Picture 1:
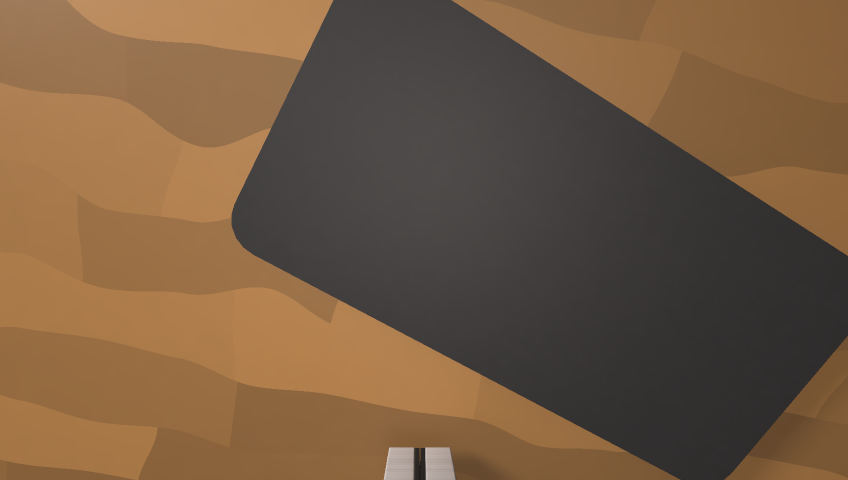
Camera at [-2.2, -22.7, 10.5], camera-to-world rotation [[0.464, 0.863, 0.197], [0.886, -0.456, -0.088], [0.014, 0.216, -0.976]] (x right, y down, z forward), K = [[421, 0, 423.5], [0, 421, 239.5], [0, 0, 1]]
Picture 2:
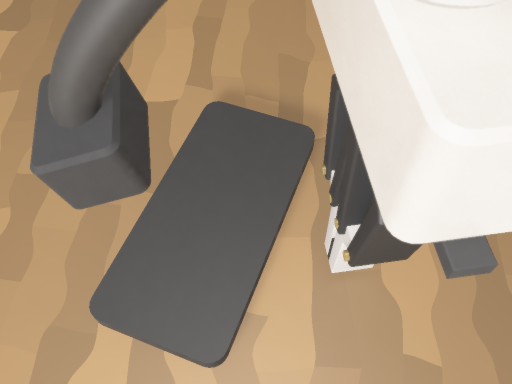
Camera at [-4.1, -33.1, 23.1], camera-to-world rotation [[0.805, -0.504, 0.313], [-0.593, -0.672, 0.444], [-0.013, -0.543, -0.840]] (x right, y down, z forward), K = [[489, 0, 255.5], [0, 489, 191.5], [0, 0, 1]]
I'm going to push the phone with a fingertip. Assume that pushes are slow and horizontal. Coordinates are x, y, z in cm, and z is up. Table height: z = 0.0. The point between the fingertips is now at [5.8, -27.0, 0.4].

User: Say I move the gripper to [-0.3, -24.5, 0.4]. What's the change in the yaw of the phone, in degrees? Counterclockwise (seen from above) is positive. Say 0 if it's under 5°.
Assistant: -21
